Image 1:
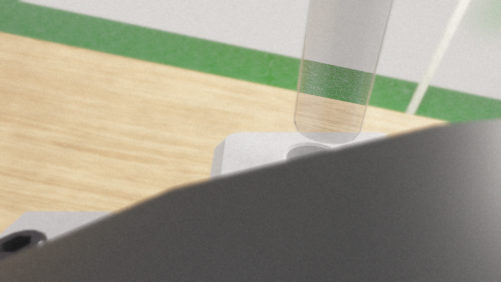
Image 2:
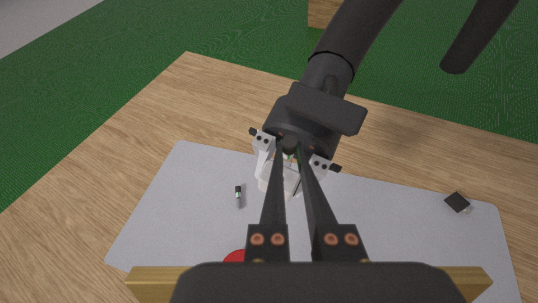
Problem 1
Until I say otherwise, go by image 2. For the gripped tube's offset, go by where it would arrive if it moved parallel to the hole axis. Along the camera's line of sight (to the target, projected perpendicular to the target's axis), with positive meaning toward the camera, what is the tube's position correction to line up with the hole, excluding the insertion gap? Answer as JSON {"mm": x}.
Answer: {"mm": 9.9}

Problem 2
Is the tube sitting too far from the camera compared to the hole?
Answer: Yes

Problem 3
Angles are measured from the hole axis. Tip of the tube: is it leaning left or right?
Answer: Right.

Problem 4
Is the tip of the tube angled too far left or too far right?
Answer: Too far right

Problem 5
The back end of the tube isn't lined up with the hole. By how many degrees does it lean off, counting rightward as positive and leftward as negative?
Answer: -3.4°

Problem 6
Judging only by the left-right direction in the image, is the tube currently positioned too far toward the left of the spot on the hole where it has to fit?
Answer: No

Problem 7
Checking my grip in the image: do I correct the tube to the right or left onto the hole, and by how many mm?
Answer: Left, 2.7 mm

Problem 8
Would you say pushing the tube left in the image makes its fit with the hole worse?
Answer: No
